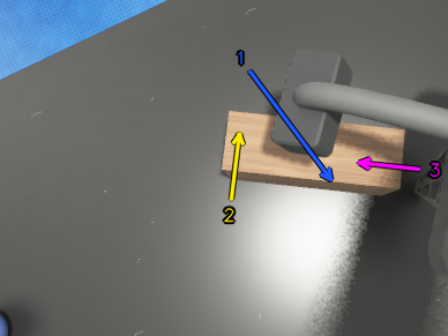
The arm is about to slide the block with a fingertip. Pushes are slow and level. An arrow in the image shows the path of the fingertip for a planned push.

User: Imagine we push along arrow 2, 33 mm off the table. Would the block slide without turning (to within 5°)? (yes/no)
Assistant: no
